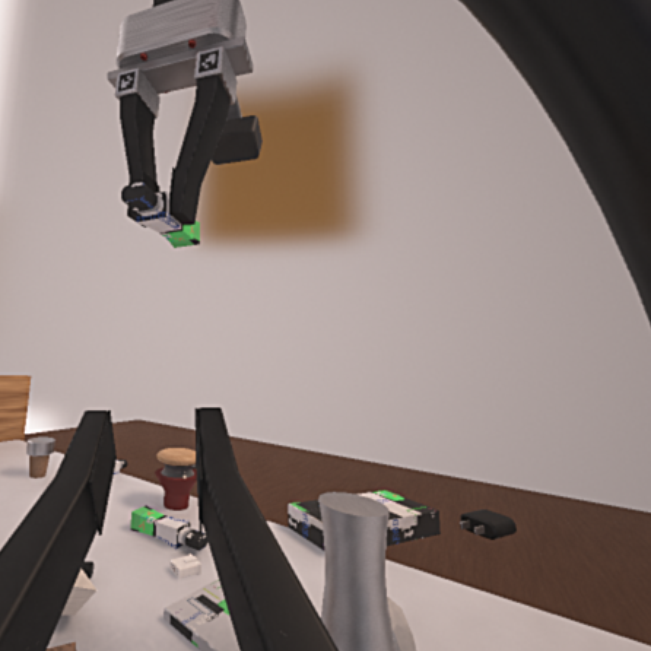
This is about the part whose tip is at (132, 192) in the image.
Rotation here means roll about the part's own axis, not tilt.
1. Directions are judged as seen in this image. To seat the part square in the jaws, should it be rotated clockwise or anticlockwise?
Clockwise
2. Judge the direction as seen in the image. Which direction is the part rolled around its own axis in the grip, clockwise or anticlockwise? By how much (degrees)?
6 degrees anticlockwise
